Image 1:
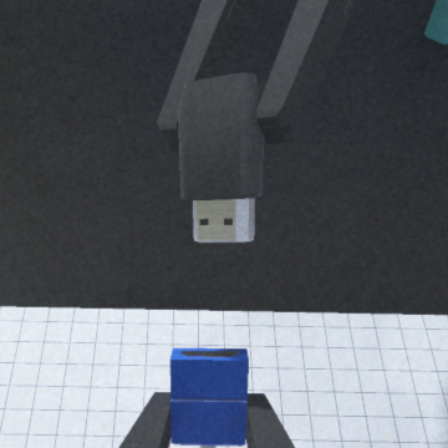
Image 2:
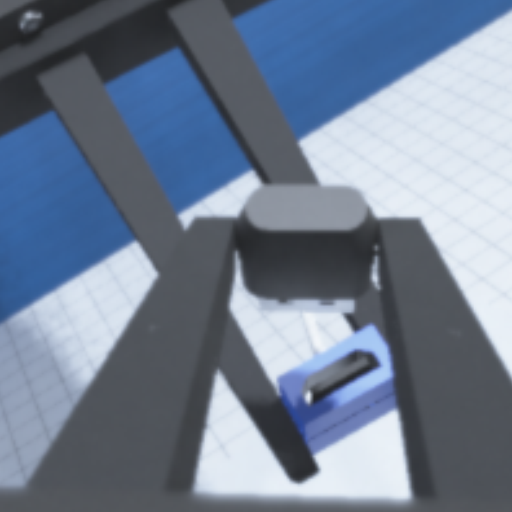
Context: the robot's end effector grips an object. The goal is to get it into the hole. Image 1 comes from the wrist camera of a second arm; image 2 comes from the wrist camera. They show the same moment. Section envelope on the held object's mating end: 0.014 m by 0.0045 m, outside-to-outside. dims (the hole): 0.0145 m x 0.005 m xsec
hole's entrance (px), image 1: (209, 353)
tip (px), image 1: (221, 241)
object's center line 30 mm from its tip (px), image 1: (219, 88)
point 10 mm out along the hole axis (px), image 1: (210, 314)
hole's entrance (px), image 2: (338, 374)
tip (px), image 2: (306, 298)
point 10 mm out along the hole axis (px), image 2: (338, 355)
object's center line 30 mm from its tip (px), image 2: (306, 212)
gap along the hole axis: 27.9 mm
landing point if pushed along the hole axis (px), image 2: (313, 357)
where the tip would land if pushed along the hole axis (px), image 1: (218, 359)
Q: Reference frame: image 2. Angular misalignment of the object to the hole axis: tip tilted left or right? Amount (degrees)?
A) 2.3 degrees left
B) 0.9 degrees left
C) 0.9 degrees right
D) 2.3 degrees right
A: A
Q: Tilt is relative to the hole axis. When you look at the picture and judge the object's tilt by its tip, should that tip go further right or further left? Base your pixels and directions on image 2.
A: The tip should go further right.
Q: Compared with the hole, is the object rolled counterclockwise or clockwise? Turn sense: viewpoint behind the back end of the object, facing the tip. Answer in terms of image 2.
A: clockwise
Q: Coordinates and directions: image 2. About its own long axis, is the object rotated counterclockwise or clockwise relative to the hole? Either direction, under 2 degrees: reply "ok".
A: clockwise
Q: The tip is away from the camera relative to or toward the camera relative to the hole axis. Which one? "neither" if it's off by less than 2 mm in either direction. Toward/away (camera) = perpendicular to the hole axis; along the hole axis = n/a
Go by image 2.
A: away
